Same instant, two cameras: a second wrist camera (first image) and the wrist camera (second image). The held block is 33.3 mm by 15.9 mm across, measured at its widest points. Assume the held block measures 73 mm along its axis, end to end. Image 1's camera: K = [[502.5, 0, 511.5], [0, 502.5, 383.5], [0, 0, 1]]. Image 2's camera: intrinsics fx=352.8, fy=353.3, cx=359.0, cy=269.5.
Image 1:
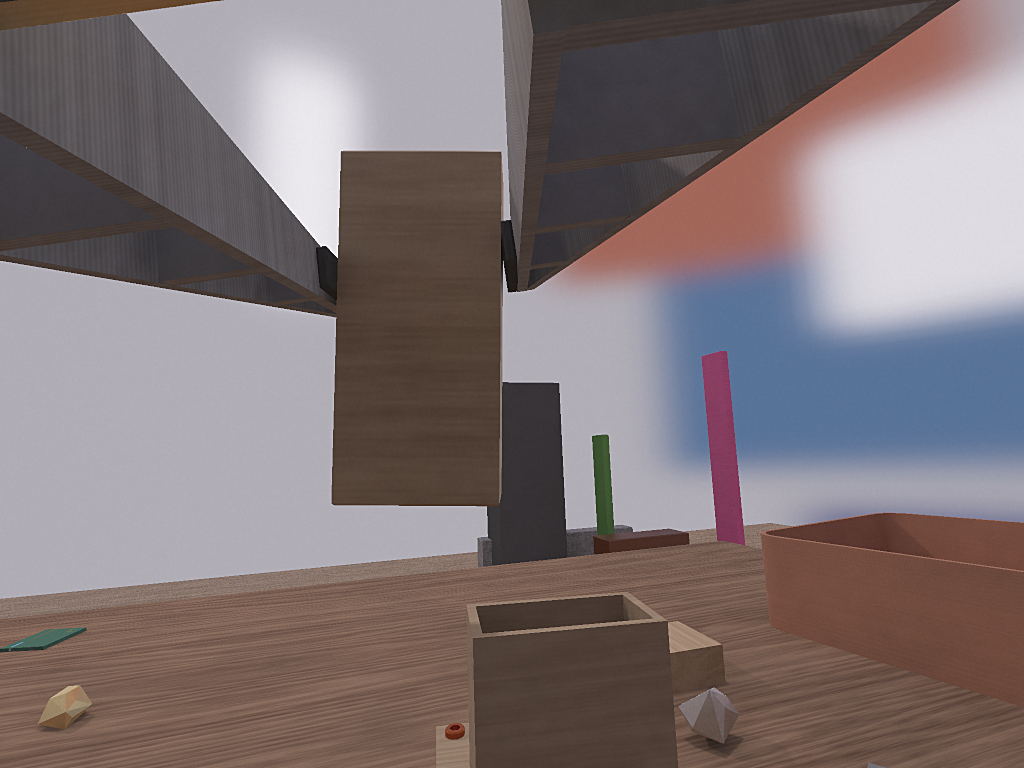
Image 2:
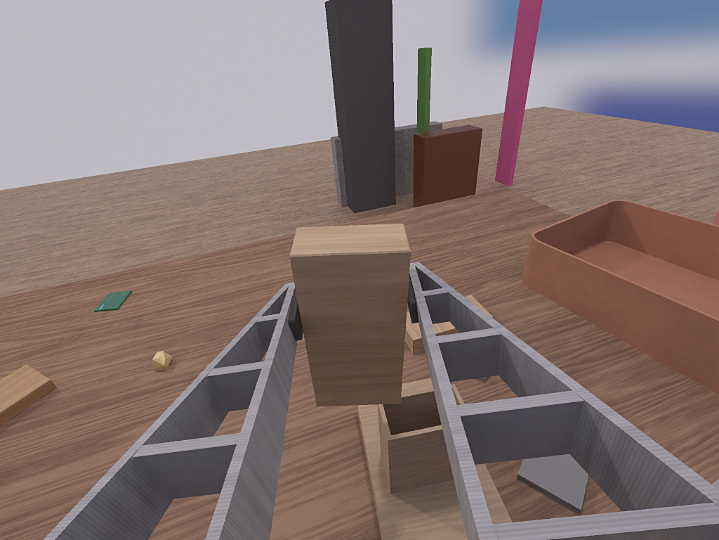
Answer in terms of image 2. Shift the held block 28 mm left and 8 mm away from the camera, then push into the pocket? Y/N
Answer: No. That move goes the wrong way. Swing the held block's rear end 3° left and 4° away from the camera, pivoting on its bottom. Turn it 9° counterclockwise, as seen from its rear end. Move the held block 28 mm right and 8 mm away from the camera. Then push it straight in.
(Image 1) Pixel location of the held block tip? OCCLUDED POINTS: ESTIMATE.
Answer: (422, 499)
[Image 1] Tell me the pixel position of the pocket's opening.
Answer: (559, 612)
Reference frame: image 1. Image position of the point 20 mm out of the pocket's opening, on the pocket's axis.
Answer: (555, 518)
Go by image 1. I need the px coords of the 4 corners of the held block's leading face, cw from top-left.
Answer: (334, 505), (357, 493), (499, 494), (497, 506)
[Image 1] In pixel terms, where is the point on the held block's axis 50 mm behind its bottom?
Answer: (426, 269)
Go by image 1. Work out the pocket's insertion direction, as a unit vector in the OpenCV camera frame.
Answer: [0.03, 0.99, -0.13]
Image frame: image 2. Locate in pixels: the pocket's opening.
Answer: (423, 410)
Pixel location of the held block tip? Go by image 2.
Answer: (358, 388)
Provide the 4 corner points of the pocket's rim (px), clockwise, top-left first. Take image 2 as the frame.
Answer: (381, 401), (452, 387), (467, 419), (391, 435)
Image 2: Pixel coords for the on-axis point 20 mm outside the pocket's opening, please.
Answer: (424, 381)
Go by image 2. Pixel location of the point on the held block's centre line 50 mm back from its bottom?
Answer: (353, 297)
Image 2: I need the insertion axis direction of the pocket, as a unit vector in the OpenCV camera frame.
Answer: [0.07, 0.84, 0.54]
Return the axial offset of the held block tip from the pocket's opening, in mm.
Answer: 26 mm
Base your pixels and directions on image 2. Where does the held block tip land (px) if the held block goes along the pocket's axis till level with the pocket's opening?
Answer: (362, 425)
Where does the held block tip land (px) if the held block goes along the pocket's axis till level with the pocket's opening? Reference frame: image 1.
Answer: (423, 626)
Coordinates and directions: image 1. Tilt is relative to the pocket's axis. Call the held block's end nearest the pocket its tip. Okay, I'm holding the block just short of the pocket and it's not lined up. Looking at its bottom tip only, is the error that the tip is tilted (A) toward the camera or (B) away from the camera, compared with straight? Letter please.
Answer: B
